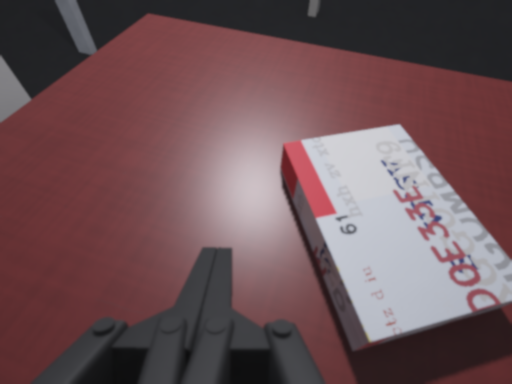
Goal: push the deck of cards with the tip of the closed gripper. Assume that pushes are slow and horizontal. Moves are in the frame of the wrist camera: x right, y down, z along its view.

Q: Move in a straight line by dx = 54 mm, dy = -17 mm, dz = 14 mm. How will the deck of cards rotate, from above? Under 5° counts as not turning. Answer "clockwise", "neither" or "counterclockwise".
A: neither
